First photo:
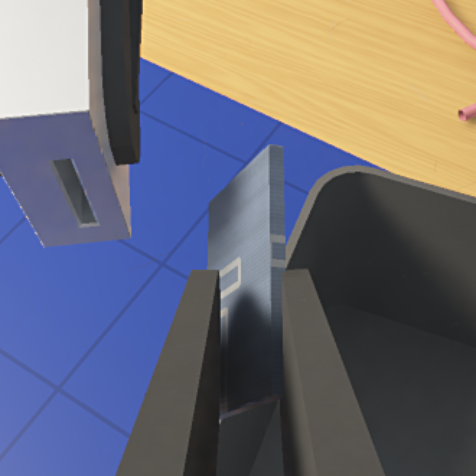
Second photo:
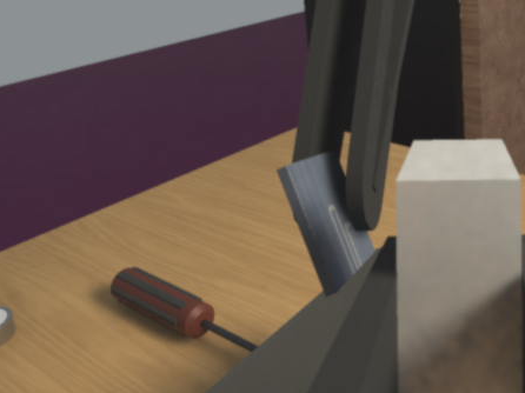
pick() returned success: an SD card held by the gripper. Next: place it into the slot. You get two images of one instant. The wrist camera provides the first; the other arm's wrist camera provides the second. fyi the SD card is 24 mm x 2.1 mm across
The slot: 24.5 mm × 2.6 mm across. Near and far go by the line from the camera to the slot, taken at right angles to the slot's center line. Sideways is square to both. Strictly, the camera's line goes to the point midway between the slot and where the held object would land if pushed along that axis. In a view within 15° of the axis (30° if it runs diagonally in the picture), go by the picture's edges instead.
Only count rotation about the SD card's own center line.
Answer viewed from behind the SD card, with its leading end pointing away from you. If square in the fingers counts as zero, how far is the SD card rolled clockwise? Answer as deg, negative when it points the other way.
22

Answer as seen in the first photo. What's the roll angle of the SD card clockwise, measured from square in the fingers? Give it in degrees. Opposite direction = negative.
22

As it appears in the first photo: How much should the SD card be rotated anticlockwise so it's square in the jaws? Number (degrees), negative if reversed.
22

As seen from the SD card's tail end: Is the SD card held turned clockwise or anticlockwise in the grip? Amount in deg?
22° clockwise
